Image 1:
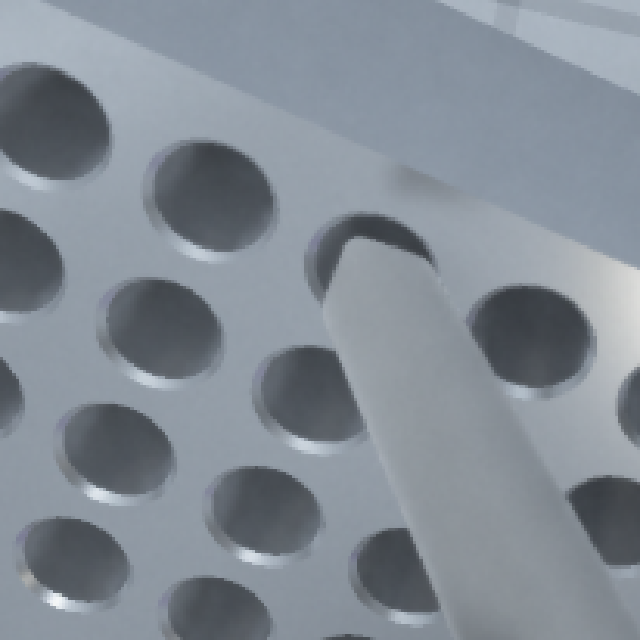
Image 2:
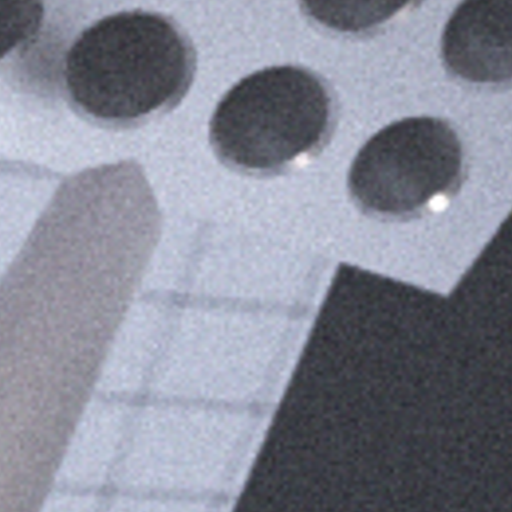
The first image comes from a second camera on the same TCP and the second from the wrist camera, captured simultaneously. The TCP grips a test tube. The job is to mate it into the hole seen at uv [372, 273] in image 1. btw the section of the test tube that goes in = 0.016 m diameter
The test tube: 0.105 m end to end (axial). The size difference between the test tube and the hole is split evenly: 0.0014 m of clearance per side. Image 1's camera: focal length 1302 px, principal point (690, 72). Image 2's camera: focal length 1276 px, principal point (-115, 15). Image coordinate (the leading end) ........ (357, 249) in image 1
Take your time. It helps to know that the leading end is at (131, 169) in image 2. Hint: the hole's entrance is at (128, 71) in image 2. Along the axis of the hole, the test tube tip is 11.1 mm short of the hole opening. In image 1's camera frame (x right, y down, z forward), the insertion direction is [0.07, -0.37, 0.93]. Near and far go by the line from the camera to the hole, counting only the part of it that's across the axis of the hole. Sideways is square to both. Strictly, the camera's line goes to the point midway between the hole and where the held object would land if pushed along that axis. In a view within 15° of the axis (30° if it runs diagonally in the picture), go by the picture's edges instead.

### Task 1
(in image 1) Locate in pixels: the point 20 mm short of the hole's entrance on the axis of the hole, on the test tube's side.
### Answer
(330, 345)
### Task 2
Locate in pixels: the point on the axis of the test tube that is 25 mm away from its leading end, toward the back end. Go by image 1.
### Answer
(404, 345)
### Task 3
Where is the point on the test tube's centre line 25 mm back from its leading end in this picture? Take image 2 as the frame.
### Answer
(84, 259)
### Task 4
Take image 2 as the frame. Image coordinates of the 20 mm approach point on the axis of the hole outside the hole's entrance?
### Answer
(168, 141)
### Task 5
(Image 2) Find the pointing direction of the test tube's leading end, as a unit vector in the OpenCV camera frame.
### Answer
[0.41, -0.37, 0.83]
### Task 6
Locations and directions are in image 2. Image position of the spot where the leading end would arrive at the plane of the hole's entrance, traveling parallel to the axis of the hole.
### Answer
(111, 130)
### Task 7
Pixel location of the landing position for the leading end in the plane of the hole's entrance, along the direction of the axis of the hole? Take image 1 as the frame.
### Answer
(379, 213)
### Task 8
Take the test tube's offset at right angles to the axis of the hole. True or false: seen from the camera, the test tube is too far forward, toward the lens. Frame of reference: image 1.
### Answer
True
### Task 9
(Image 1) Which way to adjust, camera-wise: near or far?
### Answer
Far.
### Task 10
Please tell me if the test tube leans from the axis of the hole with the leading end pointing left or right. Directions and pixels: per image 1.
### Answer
Left
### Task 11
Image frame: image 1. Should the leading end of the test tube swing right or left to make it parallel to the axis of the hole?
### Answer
Right
